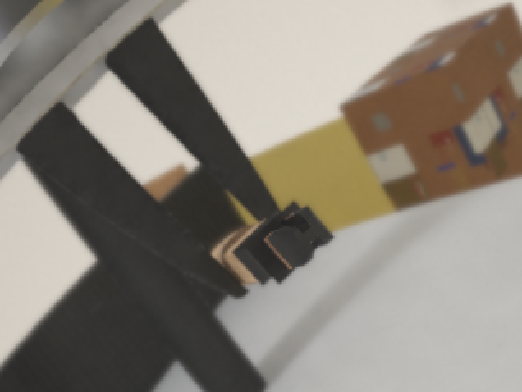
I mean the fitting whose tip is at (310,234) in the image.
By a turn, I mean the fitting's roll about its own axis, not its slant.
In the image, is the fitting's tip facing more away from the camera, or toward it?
toward

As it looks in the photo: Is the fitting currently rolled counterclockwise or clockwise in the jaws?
clockwise

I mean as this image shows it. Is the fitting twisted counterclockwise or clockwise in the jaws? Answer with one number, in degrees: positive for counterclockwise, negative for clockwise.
-3.4
